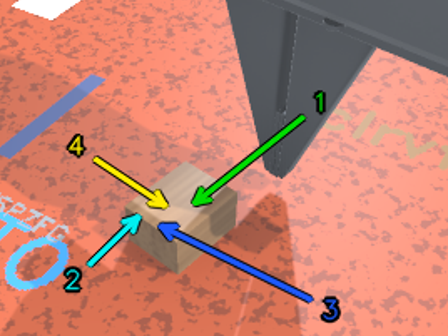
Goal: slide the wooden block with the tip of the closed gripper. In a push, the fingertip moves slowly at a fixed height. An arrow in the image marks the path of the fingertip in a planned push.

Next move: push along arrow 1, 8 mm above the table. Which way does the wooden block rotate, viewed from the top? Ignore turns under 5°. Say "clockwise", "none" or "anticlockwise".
none
